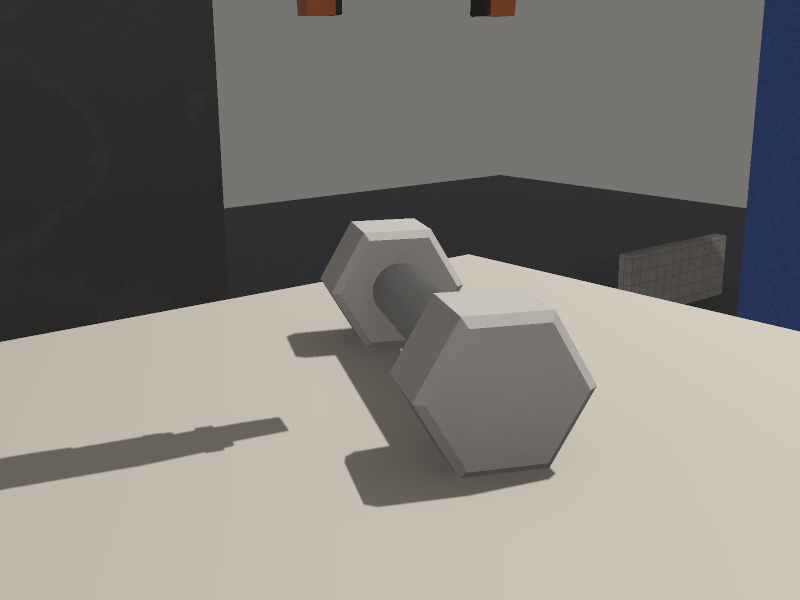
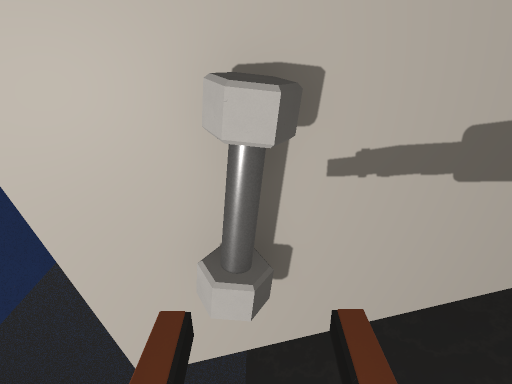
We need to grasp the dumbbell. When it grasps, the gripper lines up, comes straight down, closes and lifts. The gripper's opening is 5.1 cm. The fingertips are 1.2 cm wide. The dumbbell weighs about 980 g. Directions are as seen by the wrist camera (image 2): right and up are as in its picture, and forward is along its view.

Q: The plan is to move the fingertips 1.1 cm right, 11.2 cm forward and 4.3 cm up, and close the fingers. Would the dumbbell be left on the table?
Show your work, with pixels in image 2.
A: Open fingertips: [238, 200] and [309, 199]
Their height above the table: 1.7 cm
Way in: a finger hits the dumbbell at [236, 221].
Answer: Yes
